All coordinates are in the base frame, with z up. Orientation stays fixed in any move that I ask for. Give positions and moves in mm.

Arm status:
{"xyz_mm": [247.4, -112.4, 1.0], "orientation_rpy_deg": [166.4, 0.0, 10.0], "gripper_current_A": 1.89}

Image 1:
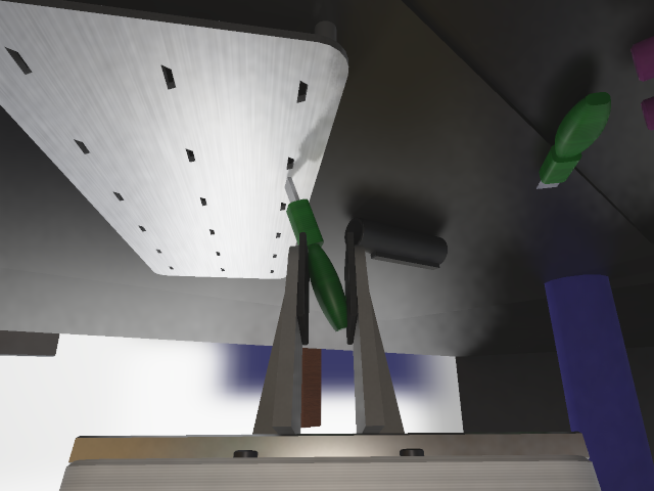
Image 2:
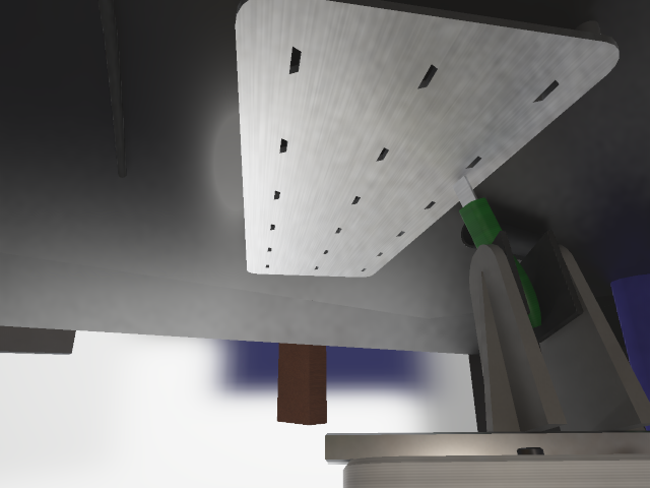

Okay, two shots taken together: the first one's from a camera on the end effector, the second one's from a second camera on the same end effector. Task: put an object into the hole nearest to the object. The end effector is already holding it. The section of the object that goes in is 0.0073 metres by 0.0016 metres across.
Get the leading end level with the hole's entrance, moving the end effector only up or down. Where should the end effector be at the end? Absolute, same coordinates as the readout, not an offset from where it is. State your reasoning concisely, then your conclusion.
Now at [247.4, -112.4, 1.0]
Move by [0.0, 0.0, -1.2]
x: 247.4 + 0.0 = 247.4
y: -112.4 + 0.0 = -112.4
z: 1.0 - 1.2 = -0.2
Final answer: [247.4, -112.4, -0.2]
